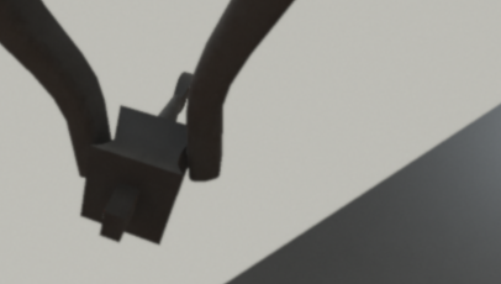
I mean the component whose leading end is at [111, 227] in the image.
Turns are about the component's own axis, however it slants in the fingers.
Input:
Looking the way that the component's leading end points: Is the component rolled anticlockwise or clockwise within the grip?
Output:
anticlockwise

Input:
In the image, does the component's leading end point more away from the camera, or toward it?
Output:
toward
